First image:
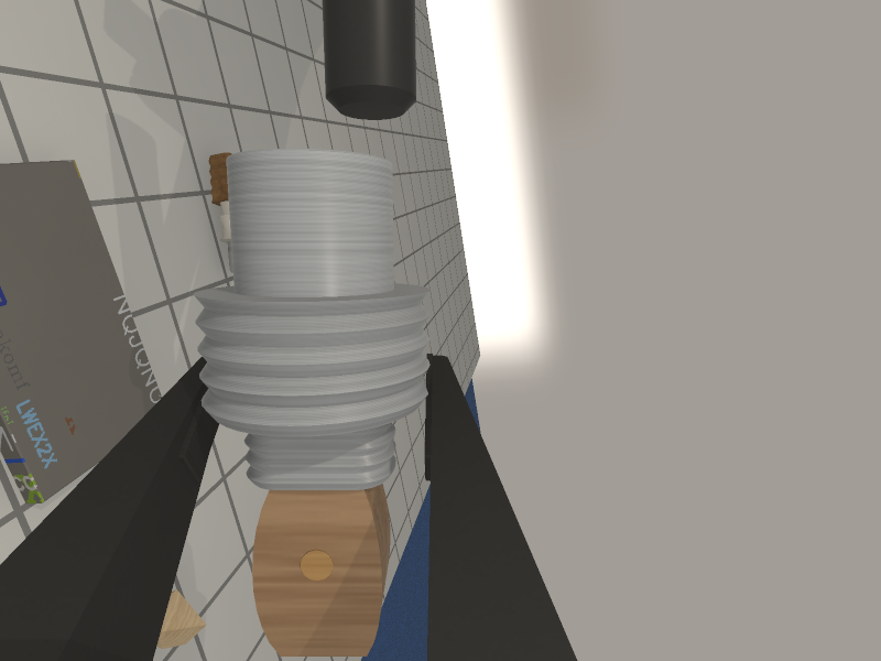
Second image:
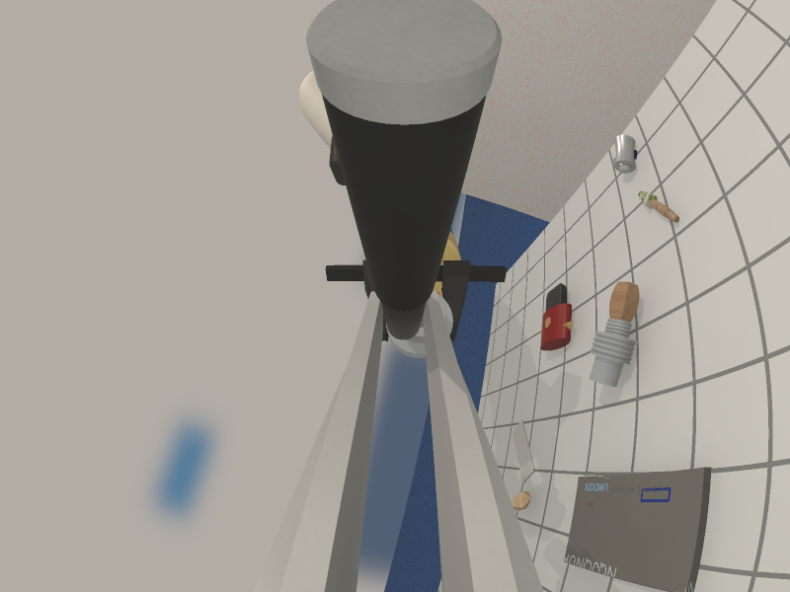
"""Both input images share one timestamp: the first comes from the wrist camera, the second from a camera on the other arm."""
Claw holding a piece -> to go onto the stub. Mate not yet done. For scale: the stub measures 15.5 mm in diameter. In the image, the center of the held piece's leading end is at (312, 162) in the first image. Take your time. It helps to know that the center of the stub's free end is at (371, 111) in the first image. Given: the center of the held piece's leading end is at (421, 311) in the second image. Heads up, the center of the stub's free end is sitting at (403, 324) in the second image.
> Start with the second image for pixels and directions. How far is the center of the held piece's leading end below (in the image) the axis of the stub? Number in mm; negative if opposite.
-8.4
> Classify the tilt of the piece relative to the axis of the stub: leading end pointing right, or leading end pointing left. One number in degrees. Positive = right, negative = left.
-1
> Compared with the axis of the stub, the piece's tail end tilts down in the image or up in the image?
down
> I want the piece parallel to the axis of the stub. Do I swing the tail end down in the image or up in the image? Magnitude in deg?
up, 2°
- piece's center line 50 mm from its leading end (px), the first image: (323, 459)
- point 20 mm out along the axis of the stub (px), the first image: (374, 229)
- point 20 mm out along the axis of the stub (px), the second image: (403, 331)
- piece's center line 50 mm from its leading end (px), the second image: (417, 330)
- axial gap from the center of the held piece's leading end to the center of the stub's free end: 9.9 mm
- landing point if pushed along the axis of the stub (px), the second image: (422, 306)
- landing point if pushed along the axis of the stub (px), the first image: (309, 97)
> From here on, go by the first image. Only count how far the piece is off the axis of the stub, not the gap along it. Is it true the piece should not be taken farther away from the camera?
No
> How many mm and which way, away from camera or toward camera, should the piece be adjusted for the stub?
6.9 mm away from the camera.
